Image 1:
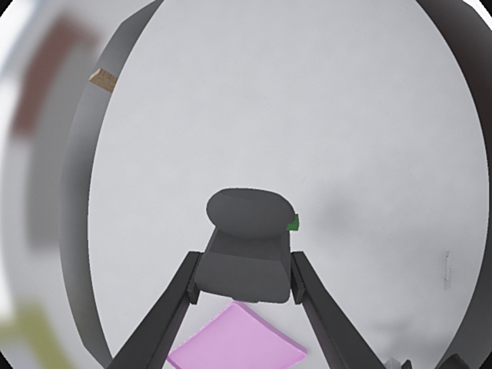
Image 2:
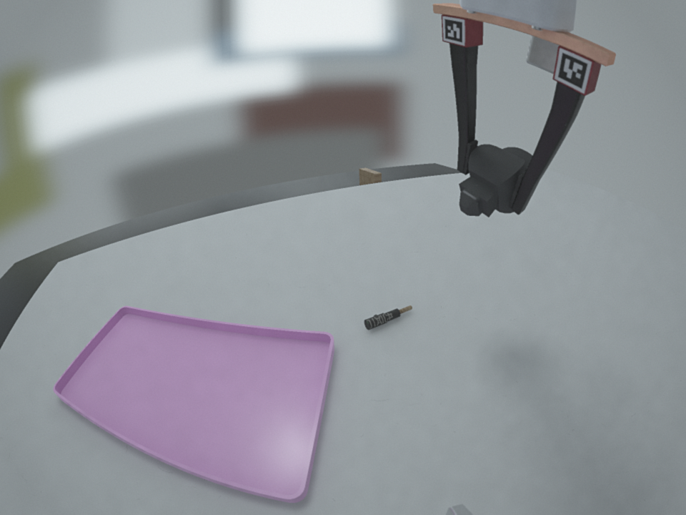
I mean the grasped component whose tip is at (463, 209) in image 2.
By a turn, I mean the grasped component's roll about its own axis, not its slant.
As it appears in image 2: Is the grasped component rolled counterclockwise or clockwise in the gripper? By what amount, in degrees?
Counterclockwise, 9.3 degrees
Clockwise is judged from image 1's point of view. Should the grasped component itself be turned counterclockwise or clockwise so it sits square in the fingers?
Counterclockwise
